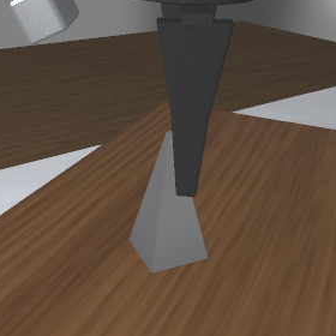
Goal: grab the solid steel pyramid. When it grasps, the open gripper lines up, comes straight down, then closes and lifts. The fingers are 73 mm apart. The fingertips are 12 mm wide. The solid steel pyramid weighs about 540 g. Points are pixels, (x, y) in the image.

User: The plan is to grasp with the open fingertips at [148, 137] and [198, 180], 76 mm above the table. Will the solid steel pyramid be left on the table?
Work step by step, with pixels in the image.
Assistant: Way in: clear.
The fingers overlap it by 18 mm from their tips.
Width at the pads: 11 mm
Once gripped, the pads press on it about 10° from head-on.
Weight: about 540 g
Center of mass: [168, 219], 0 mm horizontally from the middle of where it's gripped
The pads can hold that.
Answer: No.
